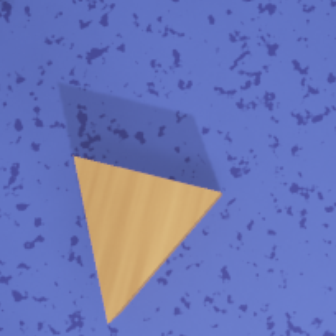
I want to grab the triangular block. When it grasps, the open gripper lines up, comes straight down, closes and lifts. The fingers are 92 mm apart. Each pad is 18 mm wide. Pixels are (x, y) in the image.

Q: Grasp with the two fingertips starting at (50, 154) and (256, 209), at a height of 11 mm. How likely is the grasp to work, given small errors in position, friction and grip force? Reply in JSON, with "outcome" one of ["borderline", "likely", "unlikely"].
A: {"outcome": "likely"}
